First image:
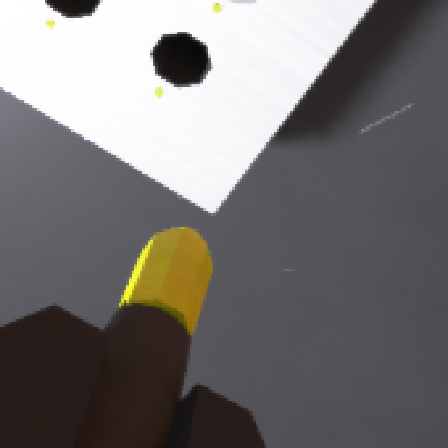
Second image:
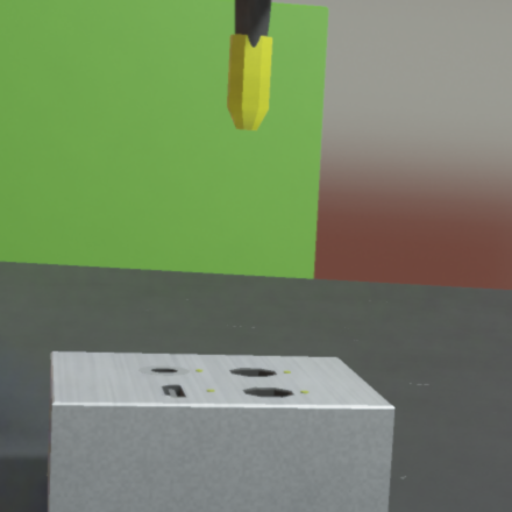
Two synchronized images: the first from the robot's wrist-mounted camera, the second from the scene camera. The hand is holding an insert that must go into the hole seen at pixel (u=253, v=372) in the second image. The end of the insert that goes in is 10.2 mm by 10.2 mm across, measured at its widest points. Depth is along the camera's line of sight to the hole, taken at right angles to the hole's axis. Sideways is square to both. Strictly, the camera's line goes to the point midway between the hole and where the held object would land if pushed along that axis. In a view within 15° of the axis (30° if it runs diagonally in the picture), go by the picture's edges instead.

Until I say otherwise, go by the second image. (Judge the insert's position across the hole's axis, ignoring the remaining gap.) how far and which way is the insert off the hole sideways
4.8 mm left
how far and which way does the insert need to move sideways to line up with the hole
4.8 mm right
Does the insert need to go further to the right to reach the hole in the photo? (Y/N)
Y
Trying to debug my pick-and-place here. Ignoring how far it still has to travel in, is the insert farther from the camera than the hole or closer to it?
Farther
